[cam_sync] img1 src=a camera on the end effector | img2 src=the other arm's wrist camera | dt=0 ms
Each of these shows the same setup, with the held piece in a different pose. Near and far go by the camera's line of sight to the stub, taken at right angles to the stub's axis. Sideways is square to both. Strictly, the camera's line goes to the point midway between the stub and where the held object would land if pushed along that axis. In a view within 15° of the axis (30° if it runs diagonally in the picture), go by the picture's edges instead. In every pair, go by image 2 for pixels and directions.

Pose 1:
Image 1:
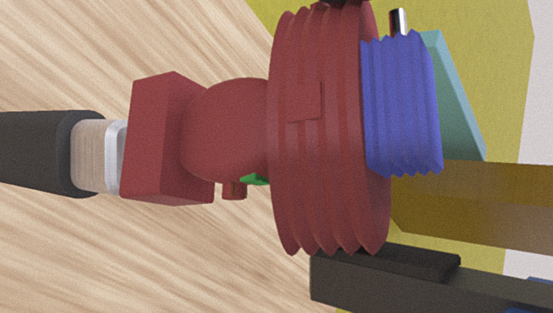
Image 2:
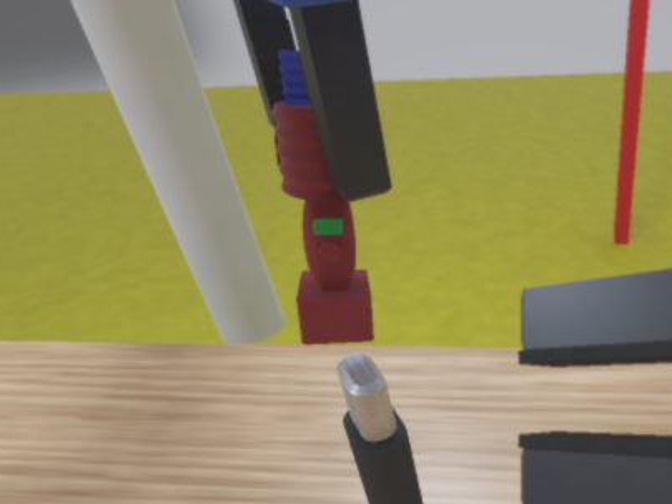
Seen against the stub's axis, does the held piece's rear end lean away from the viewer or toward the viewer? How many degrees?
10 degrees away
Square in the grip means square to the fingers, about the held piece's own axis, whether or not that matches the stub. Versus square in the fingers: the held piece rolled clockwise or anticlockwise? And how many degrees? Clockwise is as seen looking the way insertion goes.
16 degrees clockwise
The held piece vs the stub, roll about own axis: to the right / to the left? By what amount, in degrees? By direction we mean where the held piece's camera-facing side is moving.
16 degrees left
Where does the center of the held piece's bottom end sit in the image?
x=338, y=324
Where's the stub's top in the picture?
x=359, y=369

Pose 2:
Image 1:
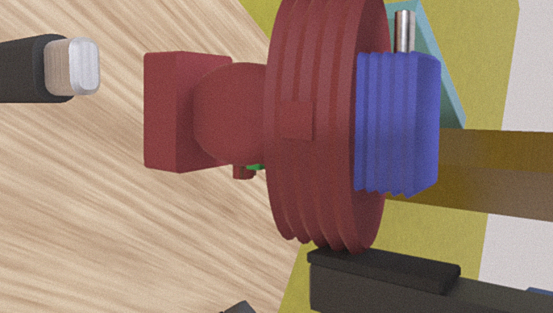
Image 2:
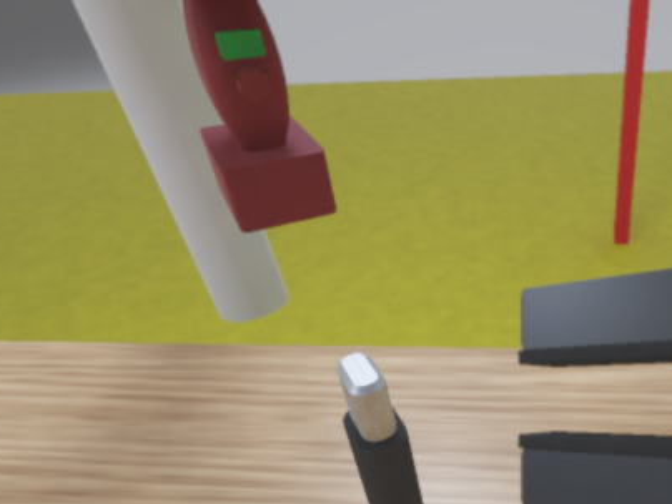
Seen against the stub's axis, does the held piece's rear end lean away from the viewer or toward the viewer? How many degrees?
1 degree toward
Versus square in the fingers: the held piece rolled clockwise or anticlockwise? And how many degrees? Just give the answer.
2 degrees anticlockwise
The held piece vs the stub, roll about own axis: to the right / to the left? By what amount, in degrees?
1 degree left
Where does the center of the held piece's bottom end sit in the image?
x=275, y=199
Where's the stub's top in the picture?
x=359, y=369
